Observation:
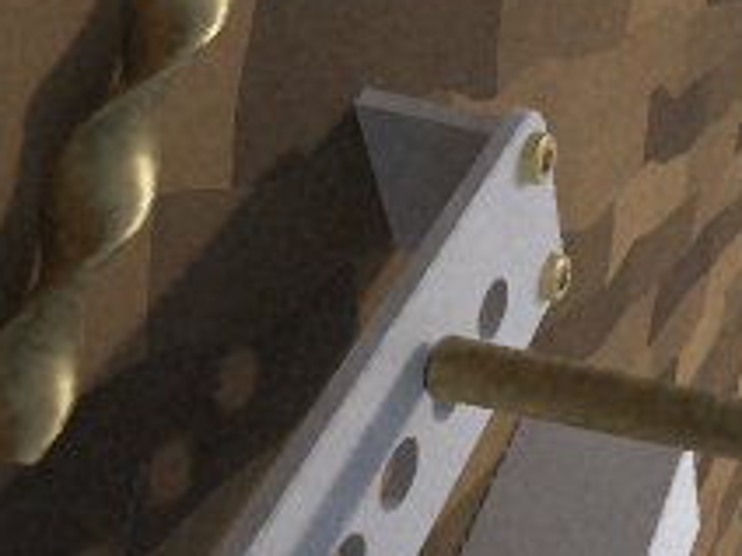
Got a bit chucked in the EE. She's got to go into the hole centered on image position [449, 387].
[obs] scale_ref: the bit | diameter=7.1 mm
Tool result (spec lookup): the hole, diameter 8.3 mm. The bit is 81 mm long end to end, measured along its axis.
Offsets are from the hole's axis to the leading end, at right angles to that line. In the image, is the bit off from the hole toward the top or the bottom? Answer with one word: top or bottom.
top
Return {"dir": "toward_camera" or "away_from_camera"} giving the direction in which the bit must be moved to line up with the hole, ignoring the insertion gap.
{"dir": "away_from_camera"}
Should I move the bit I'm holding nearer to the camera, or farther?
I should move it farther.
